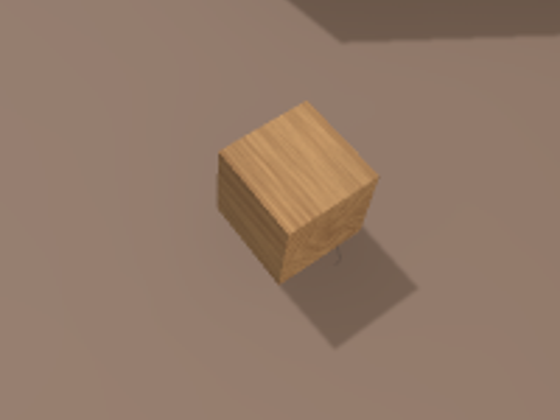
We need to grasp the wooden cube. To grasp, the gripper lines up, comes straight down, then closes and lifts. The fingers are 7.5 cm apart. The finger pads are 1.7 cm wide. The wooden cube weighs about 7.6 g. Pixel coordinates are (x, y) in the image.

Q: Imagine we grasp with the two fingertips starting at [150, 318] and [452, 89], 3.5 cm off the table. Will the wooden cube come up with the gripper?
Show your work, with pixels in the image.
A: Way in: clear.
Between the pads: nothing. They close 1.2 cm short of it.
Answer: No.
